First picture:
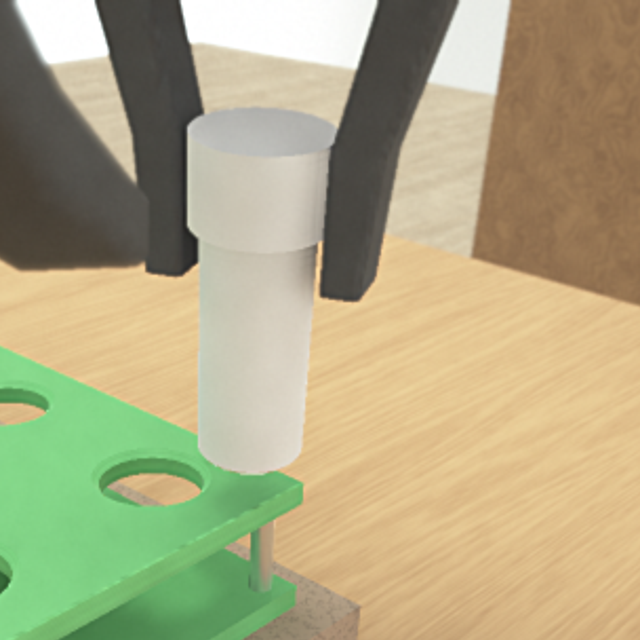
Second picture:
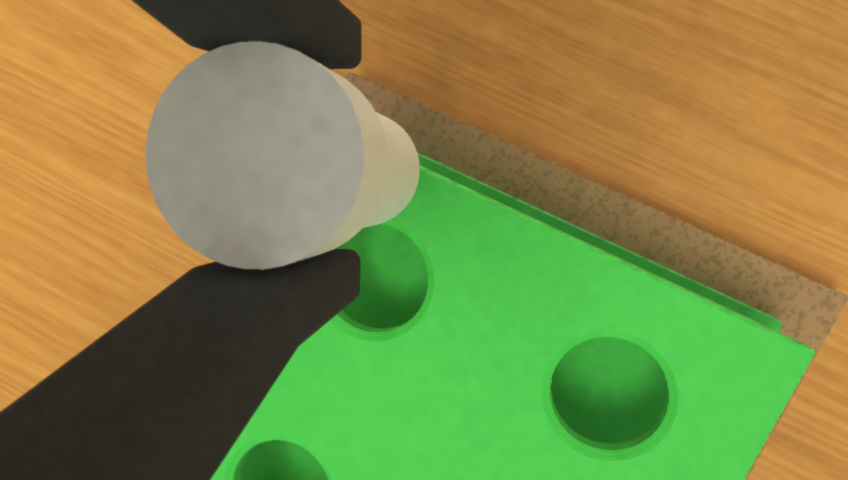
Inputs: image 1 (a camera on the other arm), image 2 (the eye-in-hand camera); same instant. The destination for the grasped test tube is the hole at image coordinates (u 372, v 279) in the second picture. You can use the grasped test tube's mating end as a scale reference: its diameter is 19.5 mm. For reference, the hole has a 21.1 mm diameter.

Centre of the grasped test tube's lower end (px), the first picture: [249, 448]
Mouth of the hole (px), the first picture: [151, 476]
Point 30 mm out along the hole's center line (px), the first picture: [148, 330]
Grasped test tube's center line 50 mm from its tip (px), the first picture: [261, 175]
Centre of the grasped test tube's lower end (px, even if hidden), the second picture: [364, 169]
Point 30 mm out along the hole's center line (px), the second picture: [318, 306]
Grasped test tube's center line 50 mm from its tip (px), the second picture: [273, 158]
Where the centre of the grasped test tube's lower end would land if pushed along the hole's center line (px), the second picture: [381, 169]
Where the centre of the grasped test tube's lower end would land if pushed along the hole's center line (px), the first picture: [247, 499]
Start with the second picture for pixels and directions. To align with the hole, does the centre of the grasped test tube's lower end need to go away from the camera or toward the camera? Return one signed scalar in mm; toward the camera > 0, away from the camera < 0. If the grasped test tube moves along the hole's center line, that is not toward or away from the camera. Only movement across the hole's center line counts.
-7
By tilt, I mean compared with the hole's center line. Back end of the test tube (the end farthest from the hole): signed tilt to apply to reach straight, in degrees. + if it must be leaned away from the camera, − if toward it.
5°
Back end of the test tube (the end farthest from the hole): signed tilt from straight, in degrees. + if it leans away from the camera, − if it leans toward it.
-5°
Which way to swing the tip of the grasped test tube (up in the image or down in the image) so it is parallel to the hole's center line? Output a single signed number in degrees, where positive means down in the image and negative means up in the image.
0
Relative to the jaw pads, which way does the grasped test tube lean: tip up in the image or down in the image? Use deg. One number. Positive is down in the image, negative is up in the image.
2
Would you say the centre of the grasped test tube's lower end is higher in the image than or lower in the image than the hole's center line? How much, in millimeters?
Higher, 20 mm
